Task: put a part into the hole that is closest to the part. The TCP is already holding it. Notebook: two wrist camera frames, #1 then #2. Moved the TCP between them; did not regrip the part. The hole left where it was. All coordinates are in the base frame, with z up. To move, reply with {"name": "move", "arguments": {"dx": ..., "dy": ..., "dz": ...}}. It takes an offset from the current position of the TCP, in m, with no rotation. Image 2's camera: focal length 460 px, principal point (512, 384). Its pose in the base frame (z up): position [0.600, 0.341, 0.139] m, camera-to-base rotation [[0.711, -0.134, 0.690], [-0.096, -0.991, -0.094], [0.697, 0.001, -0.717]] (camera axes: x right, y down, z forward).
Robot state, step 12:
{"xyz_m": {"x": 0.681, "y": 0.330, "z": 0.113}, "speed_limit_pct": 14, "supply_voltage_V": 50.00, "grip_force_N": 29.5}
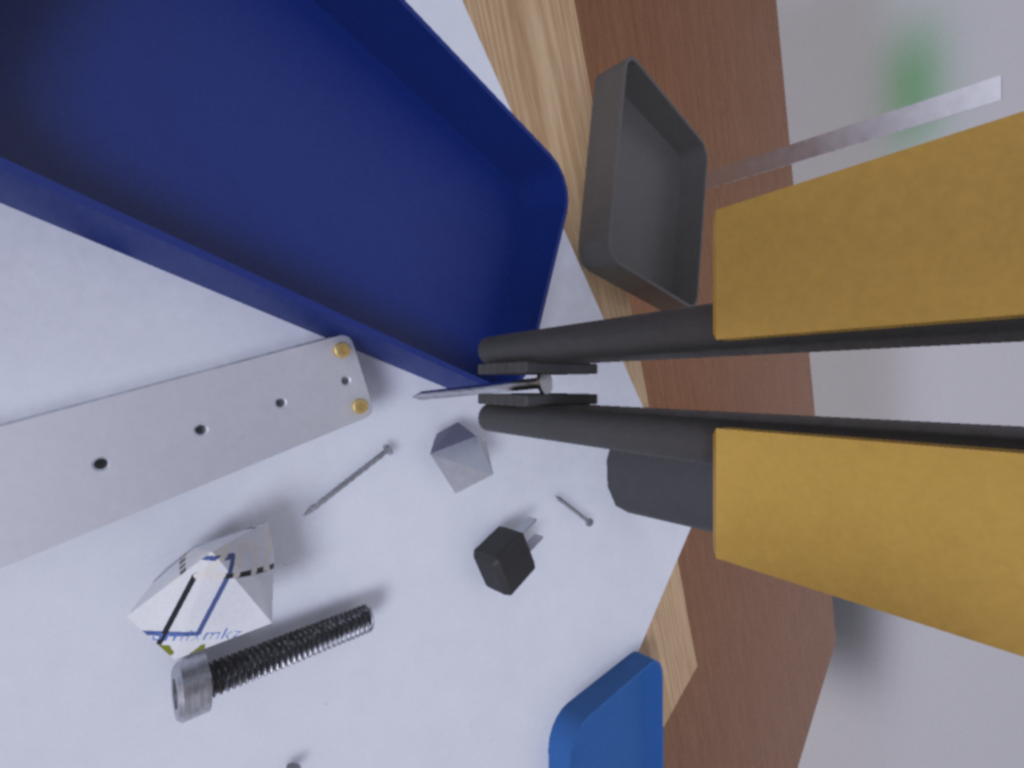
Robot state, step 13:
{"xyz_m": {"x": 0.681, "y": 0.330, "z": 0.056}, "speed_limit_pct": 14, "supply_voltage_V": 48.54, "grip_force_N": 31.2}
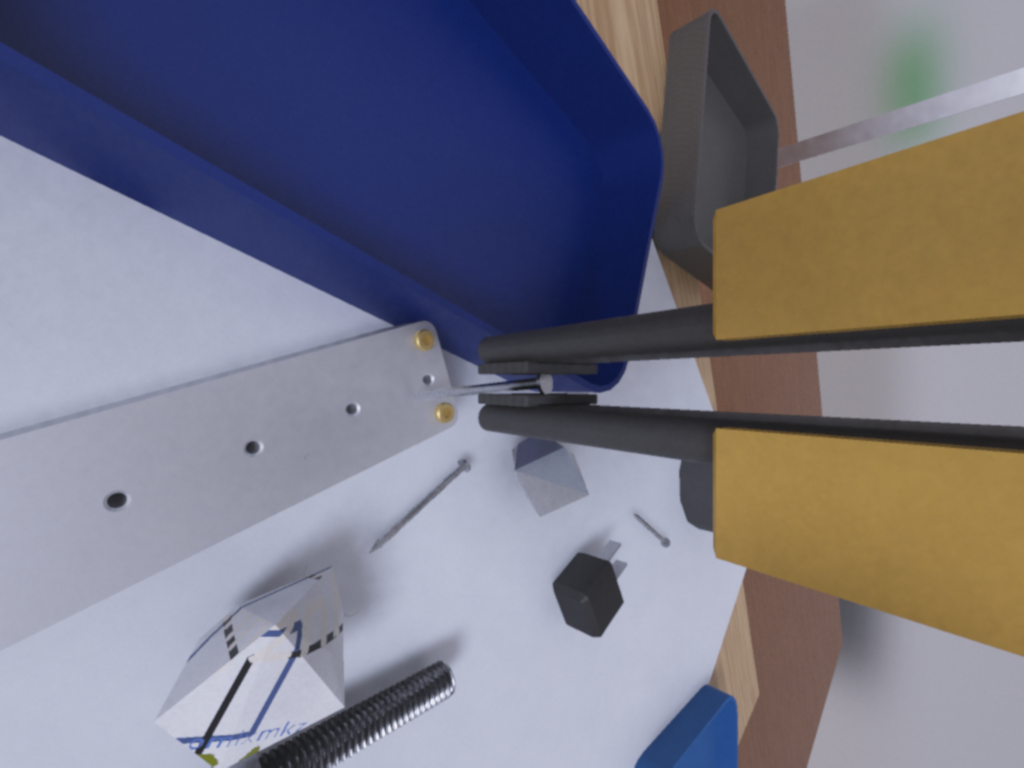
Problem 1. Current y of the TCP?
0.330 m
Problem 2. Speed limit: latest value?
14%
